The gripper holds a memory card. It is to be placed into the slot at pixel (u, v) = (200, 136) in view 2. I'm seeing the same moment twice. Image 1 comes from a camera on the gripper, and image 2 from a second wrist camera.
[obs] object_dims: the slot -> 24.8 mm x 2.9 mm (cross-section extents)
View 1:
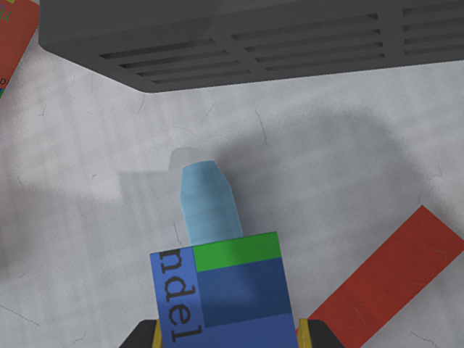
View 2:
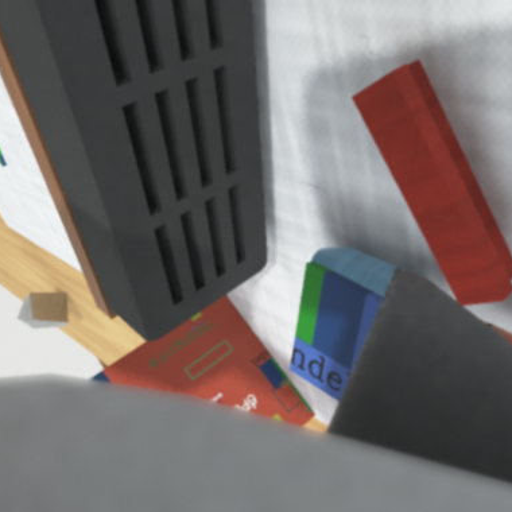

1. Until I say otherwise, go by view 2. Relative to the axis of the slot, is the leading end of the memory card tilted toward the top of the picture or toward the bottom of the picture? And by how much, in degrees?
down, 6.7°
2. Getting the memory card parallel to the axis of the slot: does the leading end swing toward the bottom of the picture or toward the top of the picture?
up
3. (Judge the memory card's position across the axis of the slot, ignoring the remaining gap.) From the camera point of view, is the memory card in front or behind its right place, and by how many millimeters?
Behind, 10 mm
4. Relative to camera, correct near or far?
Near
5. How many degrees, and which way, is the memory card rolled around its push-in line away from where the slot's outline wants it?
21.7° clockwise.
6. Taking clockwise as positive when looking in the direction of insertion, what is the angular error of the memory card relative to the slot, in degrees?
21.7°
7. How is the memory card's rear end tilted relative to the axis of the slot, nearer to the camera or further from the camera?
nearer
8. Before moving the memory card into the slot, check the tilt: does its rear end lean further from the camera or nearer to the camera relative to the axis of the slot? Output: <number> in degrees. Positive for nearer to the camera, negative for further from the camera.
8.1
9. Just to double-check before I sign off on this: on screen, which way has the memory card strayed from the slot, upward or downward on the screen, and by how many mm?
Downward, 17 mm
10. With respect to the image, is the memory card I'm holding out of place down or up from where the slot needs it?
down
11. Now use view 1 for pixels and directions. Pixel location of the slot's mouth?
[316, 52]
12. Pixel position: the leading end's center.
[213, 242]
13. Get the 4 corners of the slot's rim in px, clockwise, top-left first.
[253, 58], [382, 41], [383, 47], [258, 62]
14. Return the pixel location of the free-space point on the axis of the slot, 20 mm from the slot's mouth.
[317, 154]
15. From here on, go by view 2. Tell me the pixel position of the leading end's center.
[300, 316]
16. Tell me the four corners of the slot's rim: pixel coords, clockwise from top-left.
[184, 81], [197, 76], [213, 183], [202, 188]
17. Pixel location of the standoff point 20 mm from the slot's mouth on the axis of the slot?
[269, 184]
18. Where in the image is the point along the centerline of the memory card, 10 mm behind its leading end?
[338, 339]
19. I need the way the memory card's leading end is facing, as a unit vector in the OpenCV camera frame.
[-0.79, -0.42, 0.45]
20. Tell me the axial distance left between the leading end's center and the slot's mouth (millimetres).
37 mm
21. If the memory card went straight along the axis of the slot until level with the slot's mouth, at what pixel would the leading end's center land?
[179, 223]
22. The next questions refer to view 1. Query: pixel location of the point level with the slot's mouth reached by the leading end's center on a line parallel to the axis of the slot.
[214, 50]
